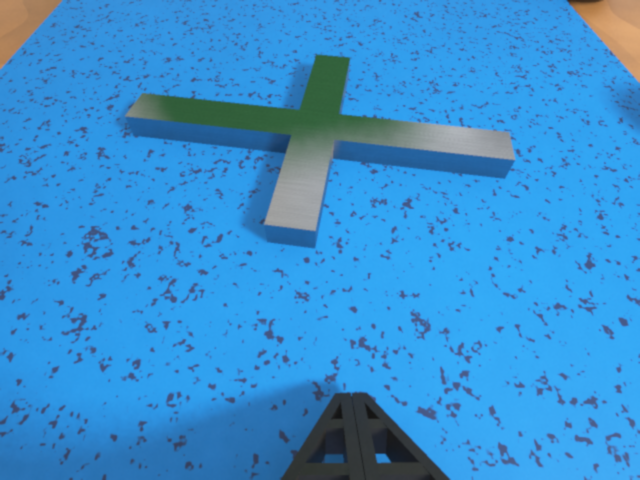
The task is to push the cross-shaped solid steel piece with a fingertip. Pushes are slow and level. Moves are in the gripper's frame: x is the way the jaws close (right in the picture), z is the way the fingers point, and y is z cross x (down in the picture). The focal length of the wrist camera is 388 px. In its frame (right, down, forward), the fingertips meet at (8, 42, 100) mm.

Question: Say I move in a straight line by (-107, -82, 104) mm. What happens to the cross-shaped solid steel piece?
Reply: It slides along with almost no turn.

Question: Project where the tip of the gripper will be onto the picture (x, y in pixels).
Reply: (101, 98)

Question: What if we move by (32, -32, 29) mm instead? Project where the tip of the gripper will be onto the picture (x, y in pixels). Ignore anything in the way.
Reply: (446, 251)
